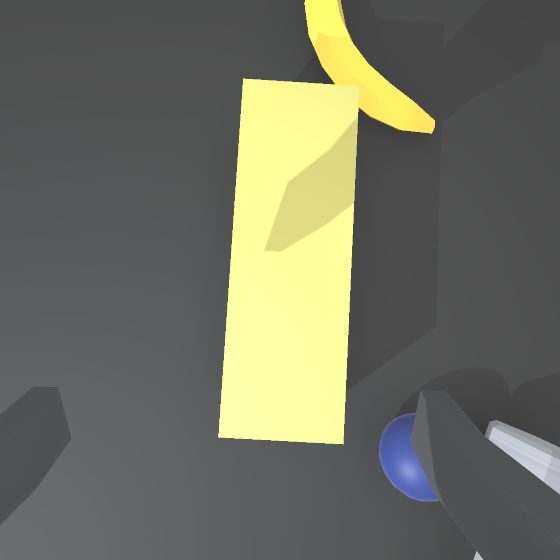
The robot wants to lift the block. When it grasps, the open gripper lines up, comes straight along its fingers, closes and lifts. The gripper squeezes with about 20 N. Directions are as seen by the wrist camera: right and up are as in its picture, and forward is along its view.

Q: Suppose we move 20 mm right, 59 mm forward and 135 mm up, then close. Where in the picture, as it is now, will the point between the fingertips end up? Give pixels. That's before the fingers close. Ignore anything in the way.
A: (296, 83)

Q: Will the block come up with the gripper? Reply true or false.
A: false

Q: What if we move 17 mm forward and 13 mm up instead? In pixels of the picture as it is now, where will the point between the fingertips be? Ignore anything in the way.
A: (246, 359)
